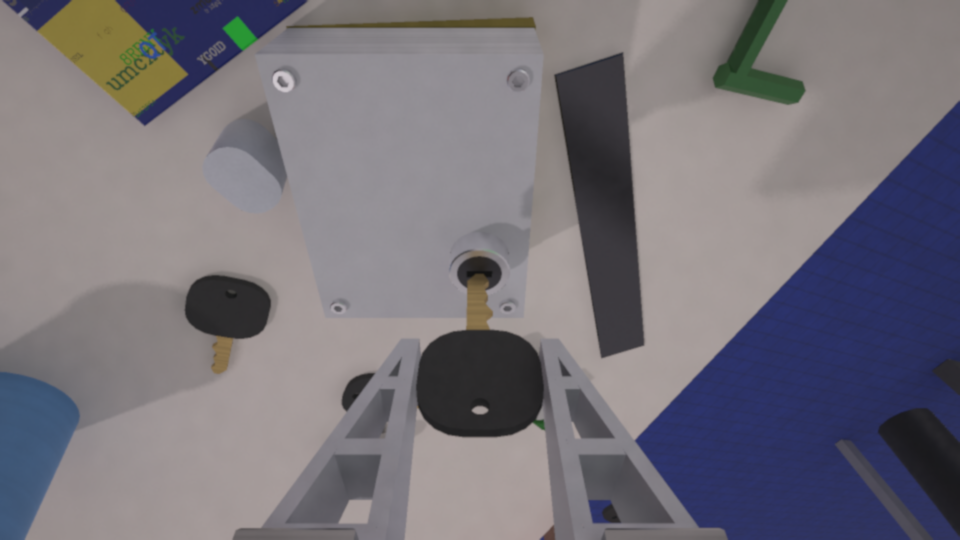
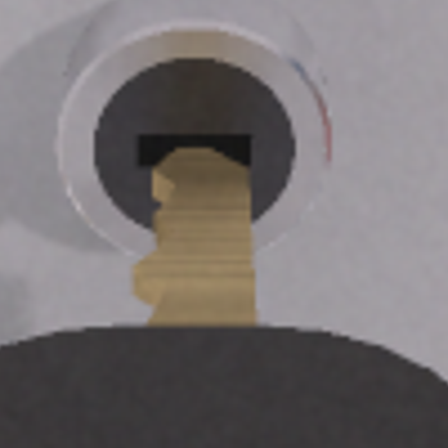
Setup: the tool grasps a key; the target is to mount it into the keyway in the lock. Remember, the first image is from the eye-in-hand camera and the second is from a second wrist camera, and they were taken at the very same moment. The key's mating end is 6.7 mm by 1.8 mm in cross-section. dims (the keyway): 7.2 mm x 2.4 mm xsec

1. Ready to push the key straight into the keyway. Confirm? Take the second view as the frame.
Yes. It's lined up and straight, so slide it straight in.
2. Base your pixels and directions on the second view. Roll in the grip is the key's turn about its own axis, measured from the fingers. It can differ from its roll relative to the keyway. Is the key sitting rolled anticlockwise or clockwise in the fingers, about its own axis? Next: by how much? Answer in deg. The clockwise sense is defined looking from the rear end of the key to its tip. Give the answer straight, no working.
0 degrees
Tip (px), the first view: [479, 276]
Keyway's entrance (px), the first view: [479, 274]
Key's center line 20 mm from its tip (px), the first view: [479, 327]
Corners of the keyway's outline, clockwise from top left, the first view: [466, 270], [492, 270], [492, 277], [466, 277]
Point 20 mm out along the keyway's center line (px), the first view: [479, 324]
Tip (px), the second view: [193, 161]
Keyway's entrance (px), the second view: [194, 150]
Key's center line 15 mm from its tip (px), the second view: [192, 281]
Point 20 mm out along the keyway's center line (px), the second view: [194, 314]
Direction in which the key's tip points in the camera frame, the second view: [0.00, -0.43, 0.90]
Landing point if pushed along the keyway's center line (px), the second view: [193, 152]
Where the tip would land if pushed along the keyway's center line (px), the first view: [479, 273]
